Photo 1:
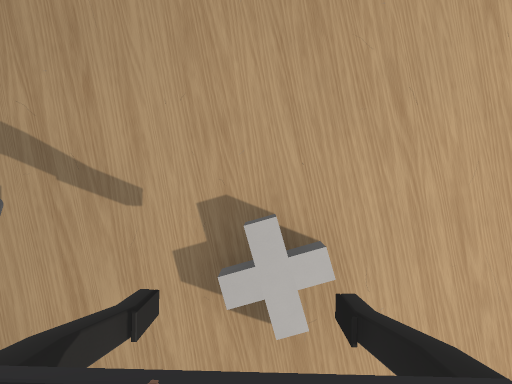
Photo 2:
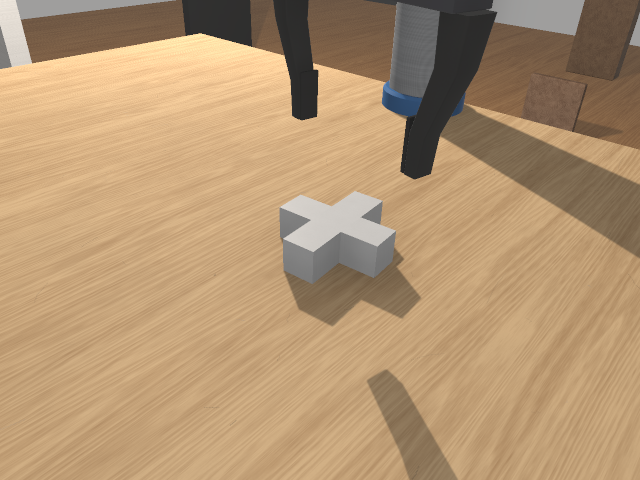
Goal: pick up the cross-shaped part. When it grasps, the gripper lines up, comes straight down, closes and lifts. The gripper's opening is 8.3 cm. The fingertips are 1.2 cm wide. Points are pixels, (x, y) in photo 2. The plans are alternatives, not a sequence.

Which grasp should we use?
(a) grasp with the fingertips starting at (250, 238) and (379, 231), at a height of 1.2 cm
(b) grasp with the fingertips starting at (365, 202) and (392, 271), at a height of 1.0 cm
(a)

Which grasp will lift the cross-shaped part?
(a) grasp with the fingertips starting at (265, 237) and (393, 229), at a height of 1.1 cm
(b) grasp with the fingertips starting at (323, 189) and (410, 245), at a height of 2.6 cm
(a)

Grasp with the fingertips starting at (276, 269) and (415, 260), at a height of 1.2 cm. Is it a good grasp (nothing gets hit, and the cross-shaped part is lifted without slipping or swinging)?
No

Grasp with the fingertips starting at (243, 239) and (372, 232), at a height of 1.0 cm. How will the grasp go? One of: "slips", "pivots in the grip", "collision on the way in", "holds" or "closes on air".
holds

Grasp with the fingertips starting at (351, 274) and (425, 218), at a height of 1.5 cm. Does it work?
Yes.

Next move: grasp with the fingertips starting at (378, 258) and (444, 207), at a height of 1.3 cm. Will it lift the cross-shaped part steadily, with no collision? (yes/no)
no

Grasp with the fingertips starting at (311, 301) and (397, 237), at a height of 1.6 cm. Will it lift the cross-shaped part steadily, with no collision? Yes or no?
No

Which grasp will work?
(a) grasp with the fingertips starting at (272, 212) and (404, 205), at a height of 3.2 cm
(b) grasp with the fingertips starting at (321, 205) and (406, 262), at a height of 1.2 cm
(b)

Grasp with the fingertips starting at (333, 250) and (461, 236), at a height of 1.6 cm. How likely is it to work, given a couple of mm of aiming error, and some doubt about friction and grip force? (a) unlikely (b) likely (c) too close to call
a
